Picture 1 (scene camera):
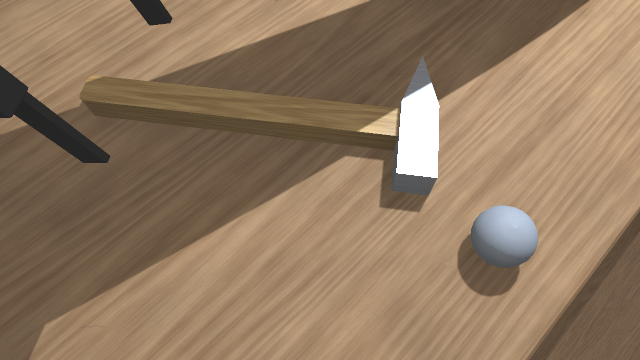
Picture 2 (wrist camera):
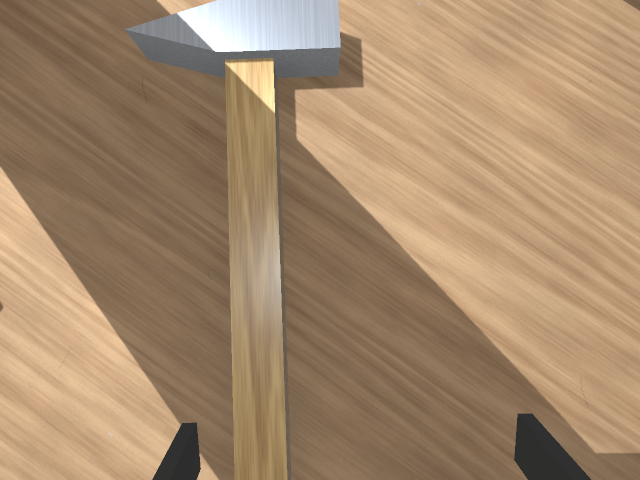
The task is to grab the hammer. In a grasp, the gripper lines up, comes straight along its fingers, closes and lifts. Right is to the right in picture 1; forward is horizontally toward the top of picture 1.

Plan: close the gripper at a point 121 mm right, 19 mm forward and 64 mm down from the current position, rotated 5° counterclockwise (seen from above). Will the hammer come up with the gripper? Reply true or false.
true
